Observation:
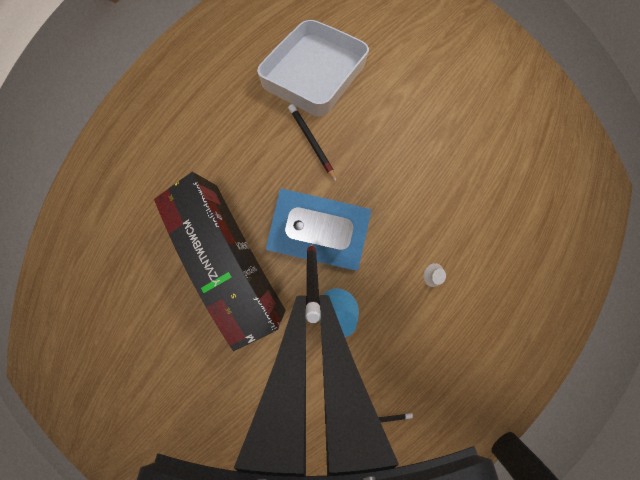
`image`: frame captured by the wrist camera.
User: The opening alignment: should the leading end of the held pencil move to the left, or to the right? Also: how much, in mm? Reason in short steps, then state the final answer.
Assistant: Leading end at (311, 244), opening at (298, 225)
Gap along the axis ≈ 19.6 mm
Pushed straight in, it lands at (311, 244)
Its miss has a component of 13.1 px to the right
Scale that way ≈ 0.91 px/mm
Offset = 13.1 / 0.91 = 14.4 mm
Answer: 14.4 mm left

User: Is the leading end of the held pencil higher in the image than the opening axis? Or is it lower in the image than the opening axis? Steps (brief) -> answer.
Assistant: Leading end at (311, 244), opening at (298, 225)
Gap along the axis ≈ 19.6 mm
Pushed straight in, it lands at (311, 244)
Its miss has a component of 19.2 px toward the bottom of the picture
Scale that way ≈ 0.91 px/mm
Offset = 19.2 / 0.91 = 21.1 mm
Answer: lower

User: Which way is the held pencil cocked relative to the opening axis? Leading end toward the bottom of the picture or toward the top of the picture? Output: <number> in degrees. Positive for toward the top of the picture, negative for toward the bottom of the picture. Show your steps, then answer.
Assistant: Leading end at (311, 244)
50 mm back along its center line: (311, 266)
If it were straight, that would be at (310, 246)
The difference has a component of 21.0 px toward the bottom of the picture
At about 1.19 px/mm, that's 21.0 / 1.19 = 17.6 mm
Its rear end leans asin(17.6 / 50) = 21° that way, so its leading end points toward the top of the picture
Answer: 21

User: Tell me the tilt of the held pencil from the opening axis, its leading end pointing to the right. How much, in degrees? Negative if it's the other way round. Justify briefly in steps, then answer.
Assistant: Leading end at (311, 244)
50 mm back along its center line: (311, 266)
If it were straight, that would be at (310, 246)
The difference has a component of 1.1 px to the right
At about 1.2 px/mm, that's 1.1 / 1.2 = 0.9 mm
Its rear end leans asin(0.9 / 50) = 1° that way, so its leading end points to the left
Answer: -1
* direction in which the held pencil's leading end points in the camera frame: [0.01, -0.31, 0.95]
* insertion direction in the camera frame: [0.02, 0.04, 1.00]
